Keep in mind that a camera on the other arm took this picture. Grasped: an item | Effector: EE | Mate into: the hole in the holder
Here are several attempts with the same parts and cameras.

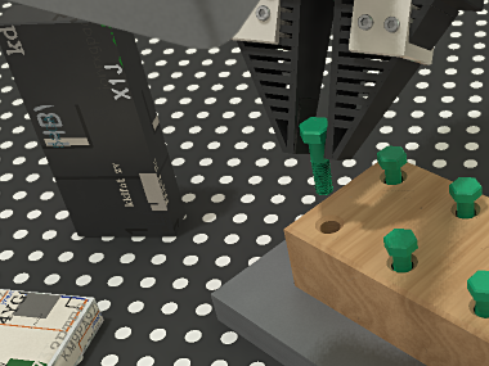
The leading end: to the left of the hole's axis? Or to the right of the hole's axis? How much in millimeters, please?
0.0 mm
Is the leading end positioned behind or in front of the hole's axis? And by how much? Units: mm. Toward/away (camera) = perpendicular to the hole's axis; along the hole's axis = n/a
Behind, 0.1 mm
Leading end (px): [324, 190]
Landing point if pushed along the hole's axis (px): [329, 224]
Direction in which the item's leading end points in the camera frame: [0.09, 0.76, 0.64]
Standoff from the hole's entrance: 14.4 mm

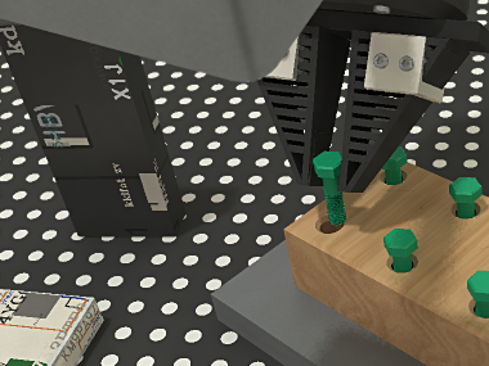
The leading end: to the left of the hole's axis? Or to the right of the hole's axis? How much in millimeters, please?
Right, 2.9 mm
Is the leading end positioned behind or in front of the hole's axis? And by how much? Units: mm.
Behind, 0.4 mm
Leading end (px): [337, 219]
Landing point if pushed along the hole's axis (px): [337, 222]
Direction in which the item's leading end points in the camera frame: [0.10, 0.75, 0.66]
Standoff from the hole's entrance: 1.0 mm

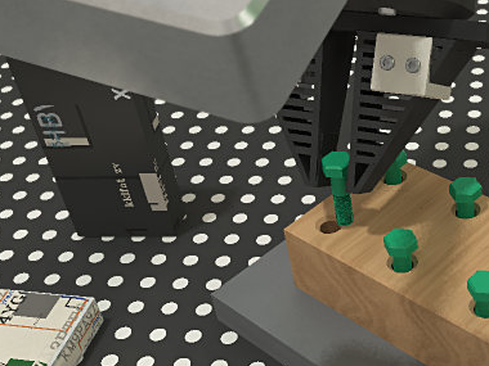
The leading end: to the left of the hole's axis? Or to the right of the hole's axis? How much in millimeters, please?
Right, 5.4 mm
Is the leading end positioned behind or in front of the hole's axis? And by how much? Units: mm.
In front, 1.4 mm
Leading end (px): [345, 221]
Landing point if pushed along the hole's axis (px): [345, 224]
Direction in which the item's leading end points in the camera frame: [0.10, 0.76, 0.64]
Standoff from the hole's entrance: 1.5 mm

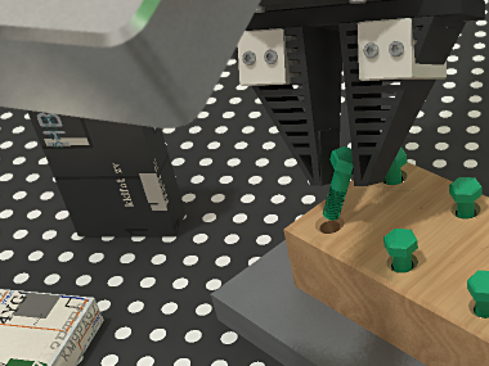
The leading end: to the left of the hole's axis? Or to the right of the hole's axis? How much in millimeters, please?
Right, 0.8 mm
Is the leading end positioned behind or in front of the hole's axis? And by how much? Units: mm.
Behind, 1.3 mm
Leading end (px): [330, 215]
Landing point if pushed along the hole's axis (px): [331, 221]
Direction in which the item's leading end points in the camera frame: [-0.24, 0.74, 0.63]
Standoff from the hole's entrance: 2.7 mm

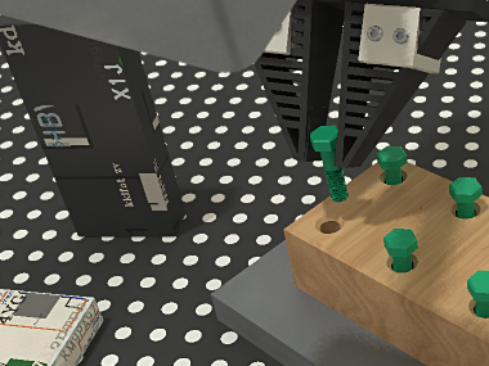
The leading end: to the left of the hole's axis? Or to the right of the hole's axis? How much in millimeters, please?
Right, 4.8 mm
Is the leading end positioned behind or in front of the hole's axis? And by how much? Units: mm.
Behind, 2.2 mm
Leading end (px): [340, 197]
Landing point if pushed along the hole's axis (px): [342, 218]
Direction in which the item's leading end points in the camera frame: [0.18, 0.77, 0.62]
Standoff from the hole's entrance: 9.0 mm

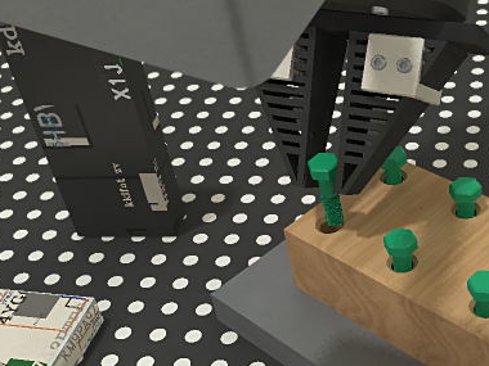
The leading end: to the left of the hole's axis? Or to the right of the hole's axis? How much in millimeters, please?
Right, 2.1 mm
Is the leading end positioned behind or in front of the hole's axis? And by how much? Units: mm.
In front, 1.6 mm
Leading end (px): [335, 220]
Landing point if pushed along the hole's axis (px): [336, 226]
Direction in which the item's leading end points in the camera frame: [0.13, 0.72, 0.68]
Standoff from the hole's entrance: 2.4 mm

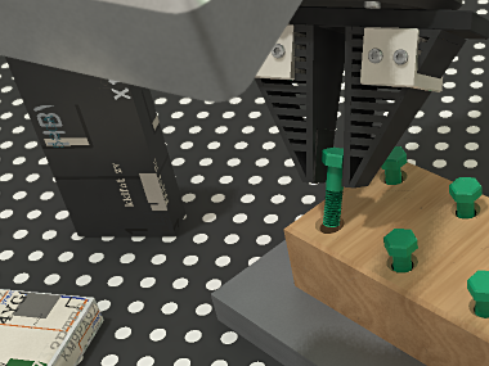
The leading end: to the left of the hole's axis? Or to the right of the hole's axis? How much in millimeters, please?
Right, 0.6 mm
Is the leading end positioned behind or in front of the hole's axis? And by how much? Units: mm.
In front, 1.7 mm
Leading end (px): [331, 224]
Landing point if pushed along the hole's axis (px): [331, 227]
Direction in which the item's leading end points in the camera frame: [-0.10, 0.93, 0.37]
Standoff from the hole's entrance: 1.2 mm

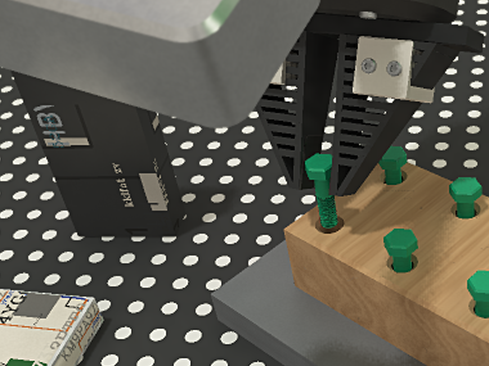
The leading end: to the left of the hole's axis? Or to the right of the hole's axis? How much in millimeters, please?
0.0 mm
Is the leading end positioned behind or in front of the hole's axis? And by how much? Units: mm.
0.0 mm
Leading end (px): [329, 223]
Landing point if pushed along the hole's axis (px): [329, 224]
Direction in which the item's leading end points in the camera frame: [0.10, 0.76, 0.64]
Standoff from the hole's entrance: 0.5 mm
